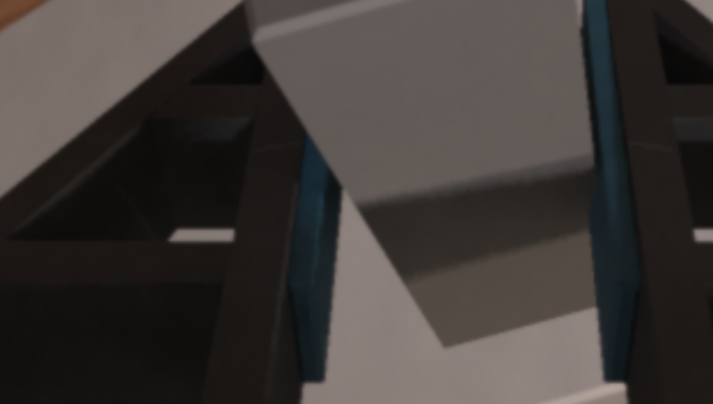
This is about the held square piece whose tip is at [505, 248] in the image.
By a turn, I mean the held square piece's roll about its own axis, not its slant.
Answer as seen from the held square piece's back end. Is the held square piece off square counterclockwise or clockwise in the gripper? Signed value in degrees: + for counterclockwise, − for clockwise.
14
